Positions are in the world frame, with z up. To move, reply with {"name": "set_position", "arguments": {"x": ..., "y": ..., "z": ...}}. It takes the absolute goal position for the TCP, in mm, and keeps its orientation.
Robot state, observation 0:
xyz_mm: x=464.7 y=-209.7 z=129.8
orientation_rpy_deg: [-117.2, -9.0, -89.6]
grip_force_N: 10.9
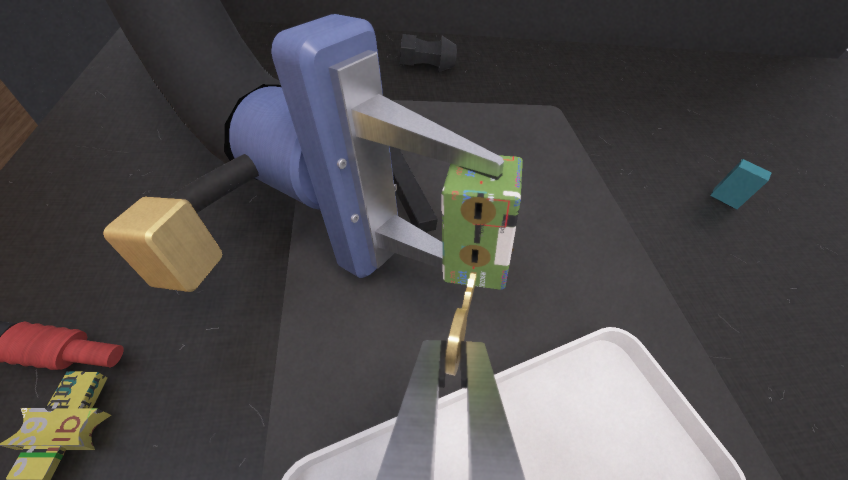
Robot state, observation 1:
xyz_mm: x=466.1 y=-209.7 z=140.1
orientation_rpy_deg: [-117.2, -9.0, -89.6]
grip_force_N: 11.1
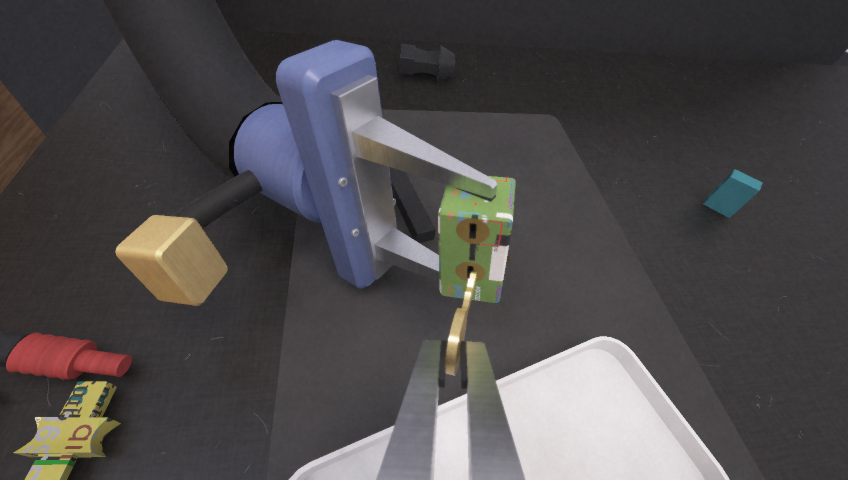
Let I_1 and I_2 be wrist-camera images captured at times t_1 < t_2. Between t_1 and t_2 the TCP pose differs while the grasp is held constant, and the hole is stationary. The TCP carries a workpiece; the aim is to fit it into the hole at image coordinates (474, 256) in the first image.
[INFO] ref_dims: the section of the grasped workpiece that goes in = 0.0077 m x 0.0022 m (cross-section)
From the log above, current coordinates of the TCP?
x=466.1 y=-209.7 z=140.1

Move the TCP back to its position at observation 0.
{"name": "set_position", "arguments": {"x": 464.7, "y": -209.7, "z": 129.8}}

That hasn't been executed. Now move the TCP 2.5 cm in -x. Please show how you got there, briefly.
Now at x=466.1 y=-209.7 z=140.1
Move by x=-25.0 y=0.0 z=0.0
x: 466.1 - 25.0 = 441.1
y: -209.7 + 0.0 = -209.7
z: 140.1 + 0.0 = 140.1
Answer: {"name": "set_position", "arguments": {"x": 441.1, "y": -209.7, "z": 140.1}}
